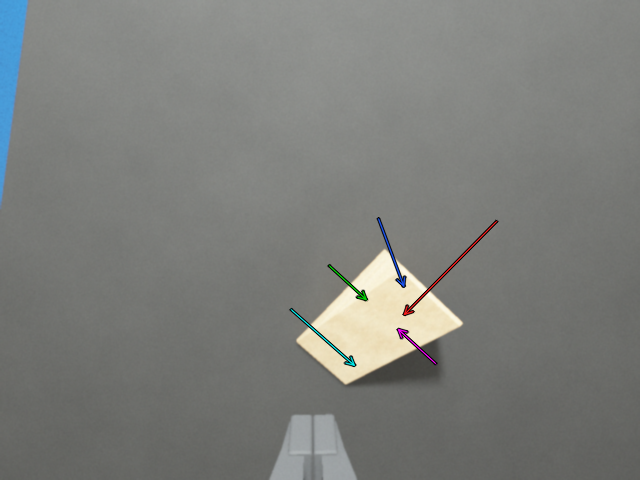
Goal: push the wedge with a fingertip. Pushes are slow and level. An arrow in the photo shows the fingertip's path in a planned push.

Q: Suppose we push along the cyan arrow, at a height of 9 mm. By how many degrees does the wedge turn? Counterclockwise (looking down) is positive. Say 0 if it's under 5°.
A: 44
